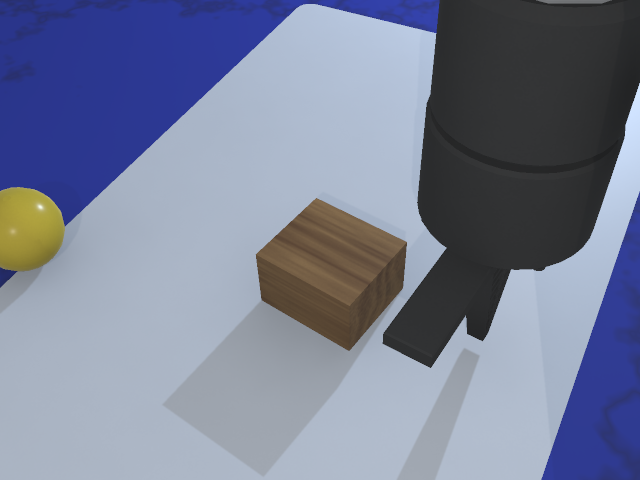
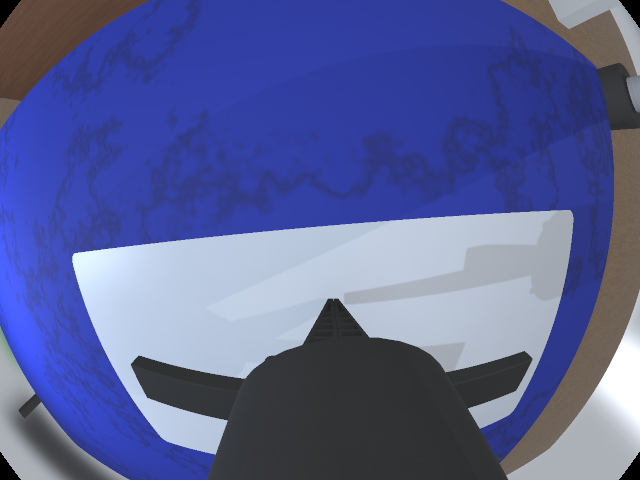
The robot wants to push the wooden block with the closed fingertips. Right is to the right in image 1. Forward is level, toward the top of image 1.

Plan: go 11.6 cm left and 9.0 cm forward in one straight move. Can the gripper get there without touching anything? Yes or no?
No
